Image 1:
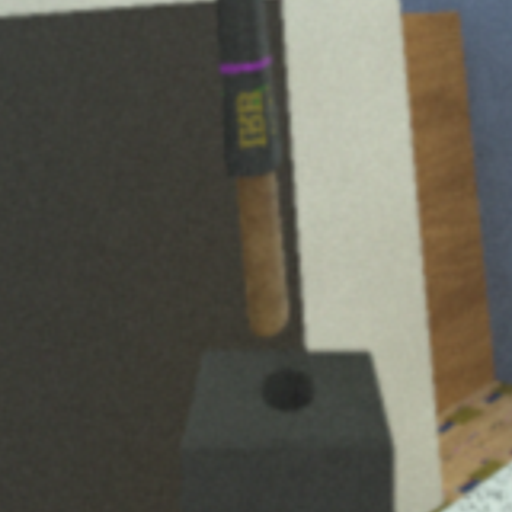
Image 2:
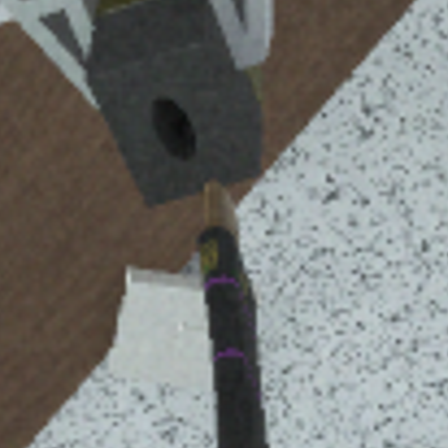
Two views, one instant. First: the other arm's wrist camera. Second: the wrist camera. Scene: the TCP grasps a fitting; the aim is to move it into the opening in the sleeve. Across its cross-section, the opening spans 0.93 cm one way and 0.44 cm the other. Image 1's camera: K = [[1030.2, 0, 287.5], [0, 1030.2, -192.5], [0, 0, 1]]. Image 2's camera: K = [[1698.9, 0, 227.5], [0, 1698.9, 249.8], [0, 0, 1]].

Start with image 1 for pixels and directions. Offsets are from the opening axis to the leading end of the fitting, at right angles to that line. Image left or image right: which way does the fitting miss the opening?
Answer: Image left
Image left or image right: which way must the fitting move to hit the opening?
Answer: Image right
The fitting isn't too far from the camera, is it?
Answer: Yes, it is.
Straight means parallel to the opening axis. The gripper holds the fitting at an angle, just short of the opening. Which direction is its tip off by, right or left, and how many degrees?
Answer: Right, 5.7 degrees
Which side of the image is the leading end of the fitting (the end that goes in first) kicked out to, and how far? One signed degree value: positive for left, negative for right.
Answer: -5.7°
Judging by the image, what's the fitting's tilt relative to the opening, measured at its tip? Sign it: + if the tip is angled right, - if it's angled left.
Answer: 5.7°
